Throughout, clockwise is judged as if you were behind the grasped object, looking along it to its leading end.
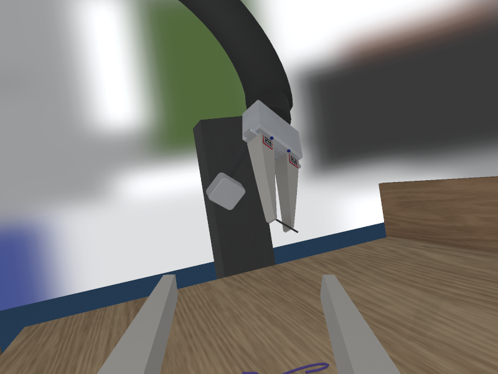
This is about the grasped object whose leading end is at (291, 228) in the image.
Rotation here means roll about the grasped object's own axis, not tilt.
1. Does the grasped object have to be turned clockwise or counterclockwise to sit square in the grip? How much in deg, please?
0°
